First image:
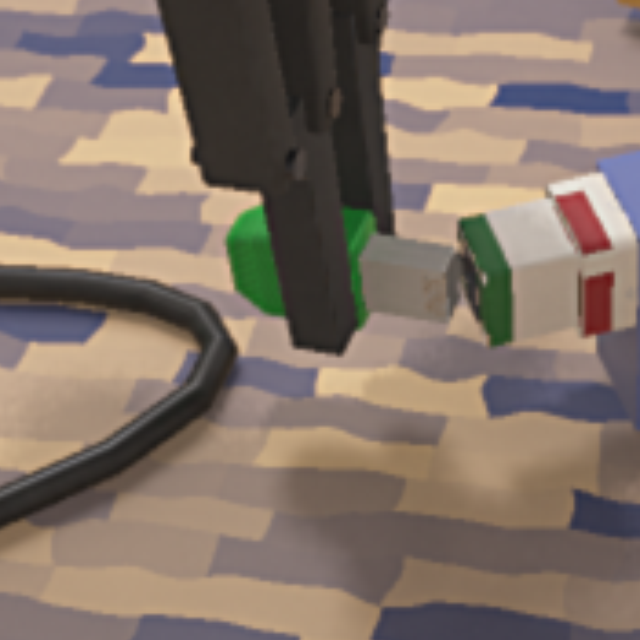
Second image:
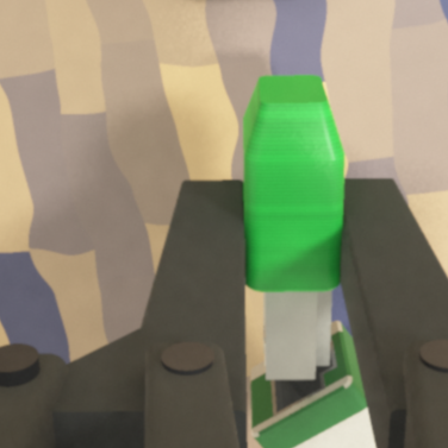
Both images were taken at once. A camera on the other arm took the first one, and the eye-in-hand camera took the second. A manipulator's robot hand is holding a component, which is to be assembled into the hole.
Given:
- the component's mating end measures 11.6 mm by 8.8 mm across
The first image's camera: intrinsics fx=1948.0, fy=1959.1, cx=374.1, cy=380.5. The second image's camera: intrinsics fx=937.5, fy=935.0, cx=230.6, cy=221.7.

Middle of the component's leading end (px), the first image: [452, 285]
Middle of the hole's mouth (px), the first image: [471, 283]
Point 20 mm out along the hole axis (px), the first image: [355, 311]
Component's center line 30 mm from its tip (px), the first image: [285, 258]
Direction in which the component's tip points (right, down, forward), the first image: [0.94, 0.16, -0.30]
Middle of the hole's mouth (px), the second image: [296, 374]
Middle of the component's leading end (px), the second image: [288, 357]
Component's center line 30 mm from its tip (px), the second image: [290, 154]
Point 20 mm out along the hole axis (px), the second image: [214, 271]
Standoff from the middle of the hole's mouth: 0.003 m
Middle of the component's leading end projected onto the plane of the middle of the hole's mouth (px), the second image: [300, 372]
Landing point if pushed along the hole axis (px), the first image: [470, 281]
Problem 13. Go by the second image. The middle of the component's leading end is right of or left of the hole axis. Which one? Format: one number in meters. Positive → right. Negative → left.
0.001
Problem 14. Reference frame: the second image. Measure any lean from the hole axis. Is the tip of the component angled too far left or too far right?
Too far left
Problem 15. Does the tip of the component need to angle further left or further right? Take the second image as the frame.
Further right
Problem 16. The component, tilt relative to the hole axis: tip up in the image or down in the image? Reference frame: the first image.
Down
